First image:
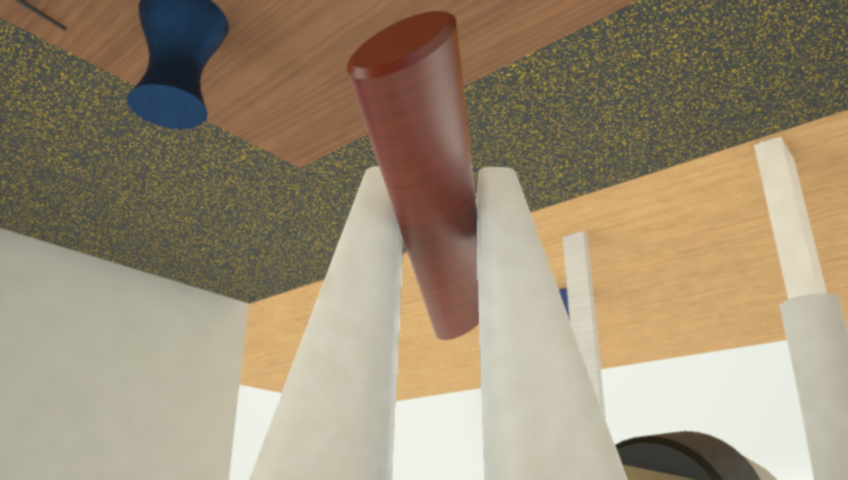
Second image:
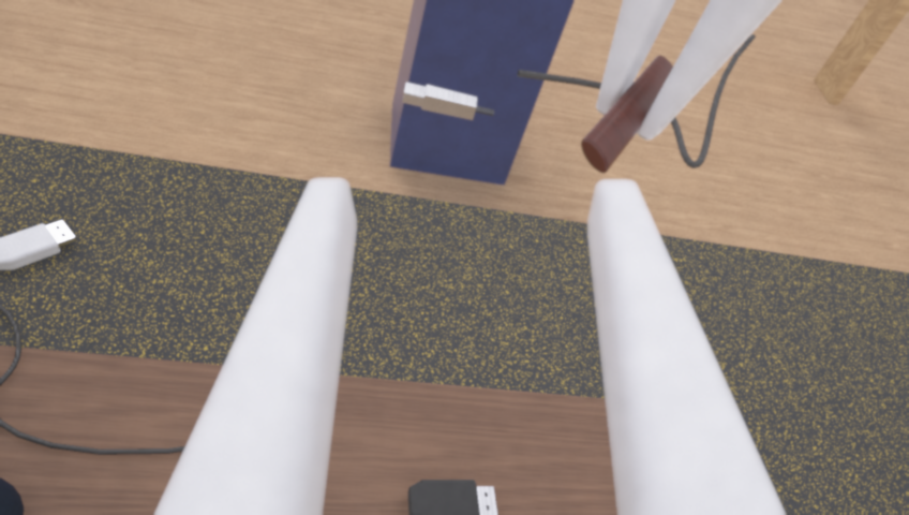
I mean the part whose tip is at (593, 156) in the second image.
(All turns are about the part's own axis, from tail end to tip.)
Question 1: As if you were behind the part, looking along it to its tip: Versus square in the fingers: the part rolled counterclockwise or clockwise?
Counterclockwise
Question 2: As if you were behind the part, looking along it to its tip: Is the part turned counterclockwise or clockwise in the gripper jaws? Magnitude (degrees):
32.0° counterclockwise
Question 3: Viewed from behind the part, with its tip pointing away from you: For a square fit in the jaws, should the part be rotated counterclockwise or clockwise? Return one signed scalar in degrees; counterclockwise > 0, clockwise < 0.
-32.0
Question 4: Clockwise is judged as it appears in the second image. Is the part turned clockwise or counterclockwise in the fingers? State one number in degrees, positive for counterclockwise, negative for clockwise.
-32.0
